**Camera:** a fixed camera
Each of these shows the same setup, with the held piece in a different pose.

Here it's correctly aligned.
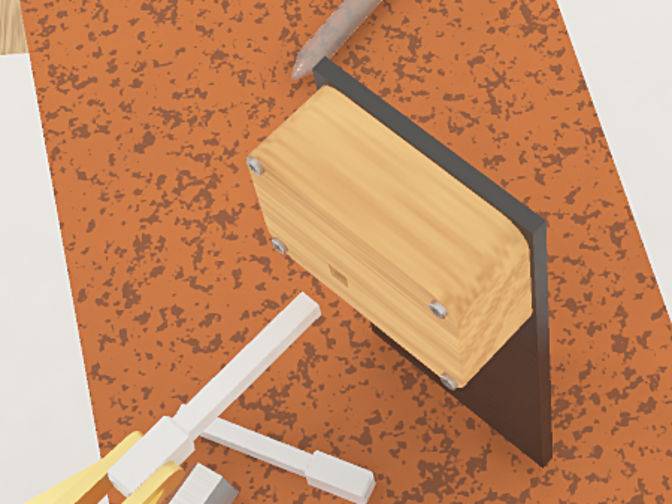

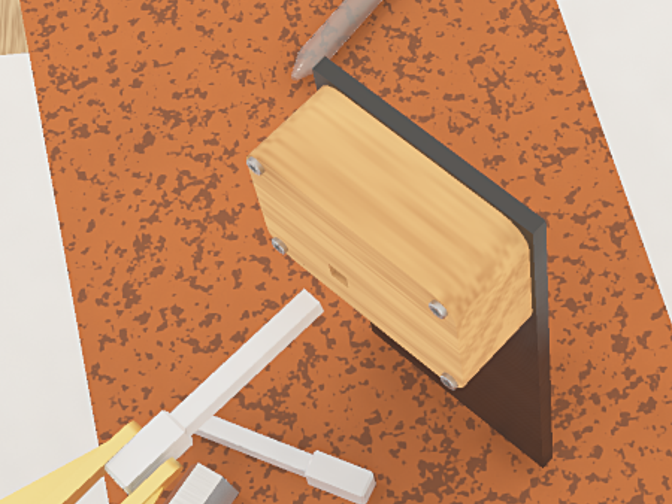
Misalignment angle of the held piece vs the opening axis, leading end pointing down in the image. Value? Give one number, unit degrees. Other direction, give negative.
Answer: 1

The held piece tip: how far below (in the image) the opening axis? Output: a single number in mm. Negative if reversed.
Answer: 0

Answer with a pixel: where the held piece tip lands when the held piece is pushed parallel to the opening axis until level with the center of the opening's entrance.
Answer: [338, 276]

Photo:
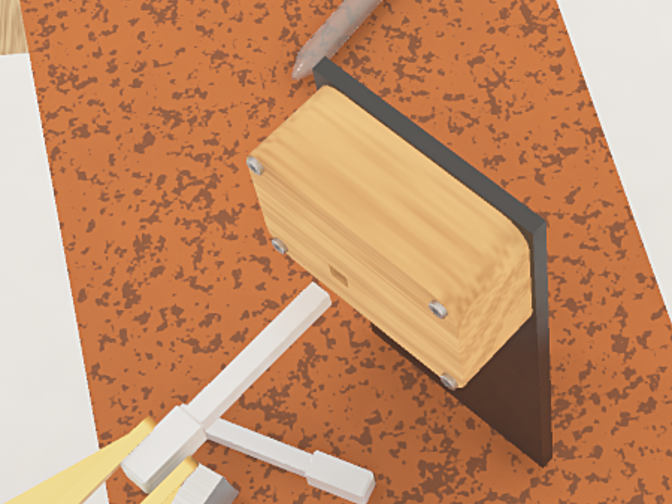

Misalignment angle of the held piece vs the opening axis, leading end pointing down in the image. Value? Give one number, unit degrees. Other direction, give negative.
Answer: 0

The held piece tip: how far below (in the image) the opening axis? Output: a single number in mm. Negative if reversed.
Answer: 0

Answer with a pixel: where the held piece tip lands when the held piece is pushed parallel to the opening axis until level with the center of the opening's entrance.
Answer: [338, 276]
